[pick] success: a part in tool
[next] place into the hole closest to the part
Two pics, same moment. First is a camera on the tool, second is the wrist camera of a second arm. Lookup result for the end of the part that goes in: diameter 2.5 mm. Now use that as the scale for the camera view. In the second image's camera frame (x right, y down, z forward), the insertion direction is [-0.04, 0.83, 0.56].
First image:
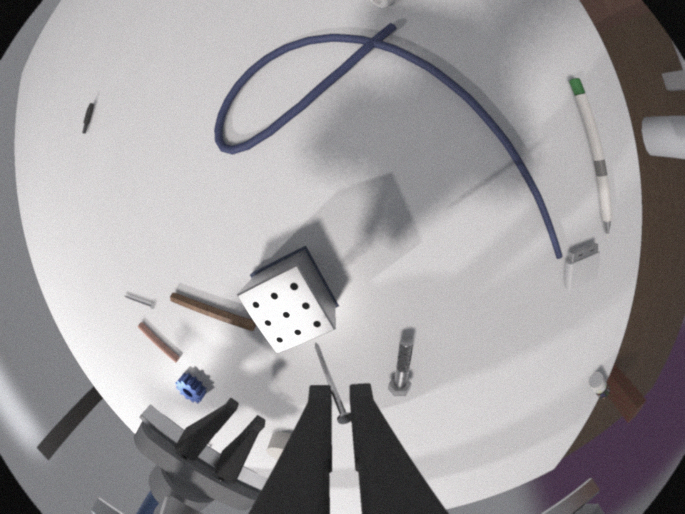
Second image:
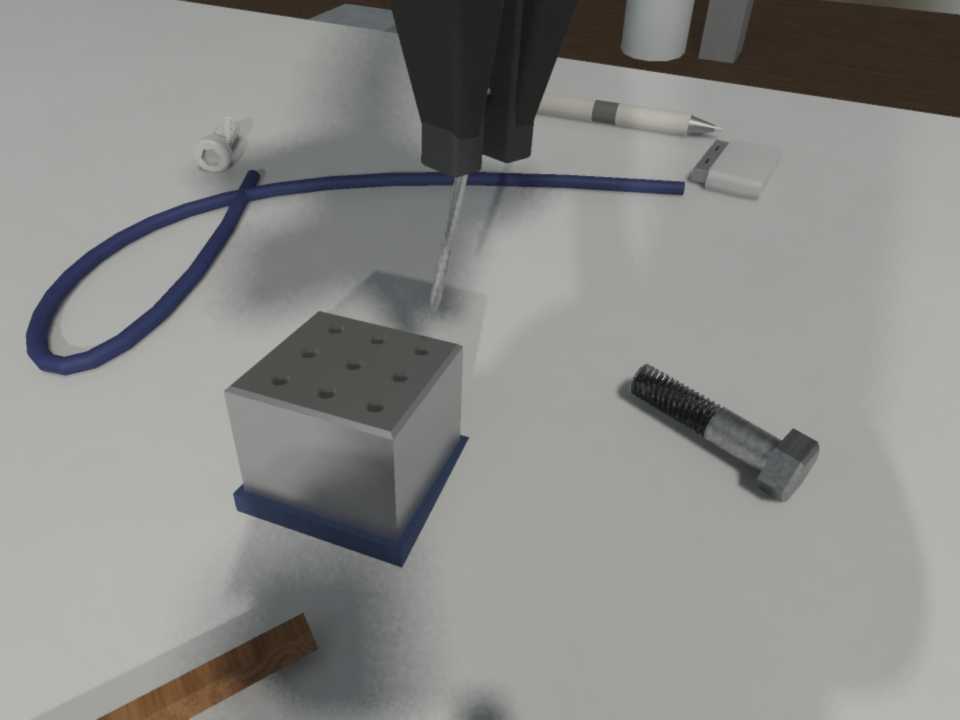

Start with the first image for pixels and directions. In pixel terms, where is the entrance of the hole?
(317, 324)

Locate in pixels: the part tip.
(315, 342)

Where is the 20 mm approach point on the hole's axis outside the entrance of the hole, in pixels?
(314, 345)

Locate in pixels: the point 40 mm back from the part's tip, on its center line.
(337, 399)

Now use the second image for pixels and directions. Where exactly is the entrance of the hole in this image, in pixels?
(421, 350)

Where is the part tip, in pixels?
(431, 316)

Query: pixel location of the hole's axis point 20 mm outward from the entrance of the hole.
(421, 275)

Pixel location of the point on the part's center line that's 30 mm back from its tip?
(459, 185)

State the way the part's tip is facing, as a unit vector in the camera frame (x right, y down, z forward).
[-0.22, 0.89, 0.39]

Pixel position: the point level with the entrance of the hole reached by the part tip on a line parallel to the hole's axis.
(431, 357)

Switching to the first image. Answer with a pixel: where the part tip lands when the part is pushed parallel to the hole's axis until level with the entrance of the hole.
(316, 330)

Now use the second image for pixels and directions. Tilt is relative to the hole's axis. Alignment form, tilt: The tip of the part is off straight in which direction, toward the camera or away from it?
The tip is off straight by 10° toward the camera.

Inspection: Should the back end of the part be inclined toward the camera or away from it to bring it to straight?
The back end should be inclined 10° toward the camera.

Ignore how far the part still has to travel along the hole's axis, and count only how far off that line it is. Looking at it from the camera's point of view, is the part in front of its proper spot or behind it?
front

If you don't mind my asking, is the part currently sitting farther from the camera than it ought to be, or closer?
closer

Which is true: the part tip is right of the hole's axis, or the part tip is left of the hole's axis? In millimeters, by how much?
right, 2.4 mm

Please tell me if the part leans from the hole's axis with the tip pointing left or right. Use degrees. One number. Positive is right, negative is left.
-11

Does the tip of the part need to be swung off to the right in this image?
Yes.
